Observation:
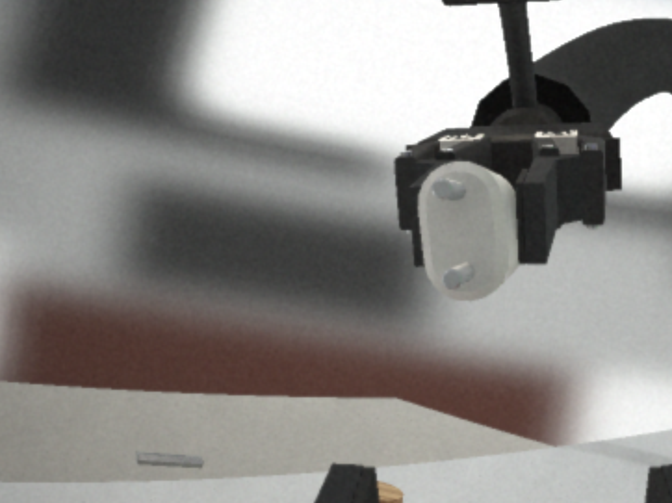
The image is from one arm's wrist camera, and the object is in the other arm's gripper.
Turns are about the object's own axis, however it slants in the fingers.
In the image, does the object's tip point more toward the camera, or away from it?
Toward

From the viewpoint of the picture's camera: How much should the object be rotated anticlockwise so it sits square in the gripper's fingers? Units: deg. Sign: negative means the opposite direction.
-5
